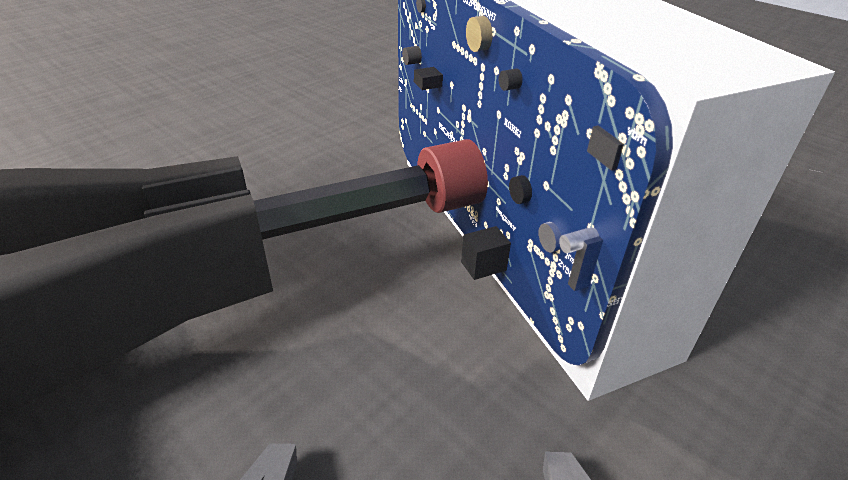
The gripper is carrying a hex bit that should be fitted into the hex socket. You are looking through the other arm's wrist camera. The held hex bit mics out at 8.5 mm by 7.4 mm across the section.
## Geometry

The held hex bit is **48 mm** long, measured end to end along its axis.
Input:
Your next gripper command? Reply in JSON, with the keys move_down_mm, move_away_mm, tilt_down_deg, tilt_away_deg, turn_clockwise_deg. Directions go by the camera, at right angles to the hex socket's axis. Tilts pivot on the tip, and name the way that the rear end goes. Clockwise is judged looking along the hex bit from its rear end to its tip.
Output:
{"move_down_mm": -0.1, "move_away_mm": 0.0, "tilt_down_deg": 0, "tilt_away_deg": 0, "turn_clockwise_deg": 0}

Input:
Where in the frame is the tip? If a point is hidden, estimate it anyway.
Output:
[423, 182]

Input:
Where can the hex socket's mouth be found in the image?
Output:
[429, 181]

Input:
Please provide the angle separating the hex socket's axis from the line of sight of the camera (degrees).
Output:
69

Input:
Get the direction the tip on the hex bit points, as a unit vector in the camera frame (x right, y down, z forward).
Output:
[0.92, -0.24, 0.32]

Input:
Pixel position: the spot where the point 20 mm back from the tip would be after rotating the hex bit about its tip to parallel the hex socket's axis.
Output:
[342, 200]

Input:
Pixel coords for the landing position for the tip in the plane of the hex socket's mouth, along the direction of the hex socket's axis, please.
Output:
[429, 181]

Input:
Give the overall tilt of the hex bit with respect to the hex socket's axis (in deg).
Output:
0
